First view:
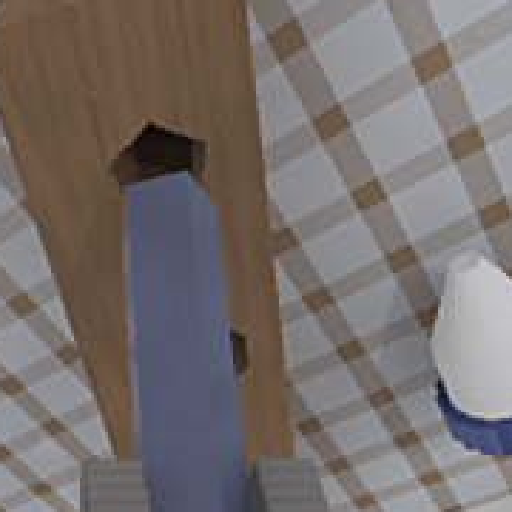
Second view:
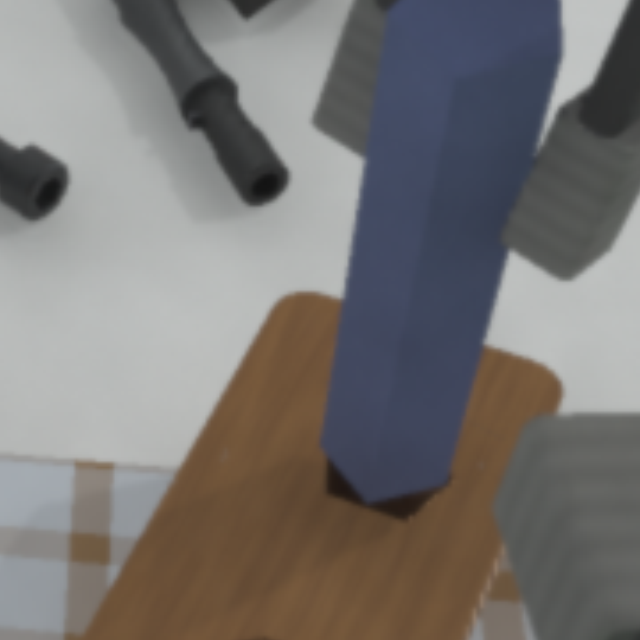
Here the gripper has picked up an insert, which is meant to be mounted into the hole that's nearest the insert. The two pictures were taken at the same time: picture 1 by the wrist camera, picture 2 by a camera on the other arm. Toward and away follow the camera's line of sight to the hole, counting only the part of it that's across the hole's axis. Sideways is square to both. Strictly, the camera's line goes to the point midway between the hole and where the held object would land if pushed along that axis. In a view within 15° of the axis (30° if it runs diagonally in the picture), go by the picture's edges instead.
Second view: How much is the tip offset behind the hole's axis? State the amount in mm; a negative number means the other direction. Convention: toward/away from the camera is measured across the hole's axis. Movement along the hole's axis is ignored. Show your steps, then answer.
The second view: tip at (388, 448), hole at (383, 469)
The first view: tip at (164, 207), hole at (159, 172)
Let g be the gap along the axis, d the offset away from the second view's camera, and s the offset to the right in the second view
s ≈ -0.2 mm
In the second view it looks 3.0 mm out along the axis: 0.72 g + 0.7 d = 3.0
In the first view it looks 6.0 mm out along the axis: 0.51 g - 0.83 d - 0.22 s = 6.0
Solving: g = 7.0 mm, d = -2.9 mm
Answer: -2.9
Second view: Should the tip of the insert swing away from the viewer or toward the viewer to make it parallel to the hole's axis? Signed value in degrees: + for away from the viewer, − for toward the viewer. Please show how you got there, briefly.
If it were straight, the insert would be seen about 47° from end-on
It's seen about 32° from end-on
Its back end leans 47 - 32 = 15° toward the viewer, so its tip points away from the viewer
Answer: -15
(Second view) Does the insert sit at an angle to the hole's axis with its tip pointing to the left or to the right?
right
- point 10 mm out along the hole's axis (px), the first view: (160, 203)
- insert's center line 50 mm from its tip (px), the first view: (185, 452)
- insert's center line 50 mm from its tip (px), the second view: (436, 224)
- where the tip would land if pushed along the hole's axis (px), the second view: (378, 483)
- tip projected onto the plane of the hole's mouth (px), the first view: (163, 185)
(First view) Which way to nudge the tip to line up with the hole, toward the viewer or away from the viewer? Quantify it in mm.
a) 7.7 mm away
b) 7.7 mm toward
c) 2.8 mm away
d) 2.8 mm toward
d
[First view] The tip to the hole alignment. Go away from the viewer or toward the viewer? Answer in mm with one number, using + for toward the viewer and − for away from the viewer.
2.8
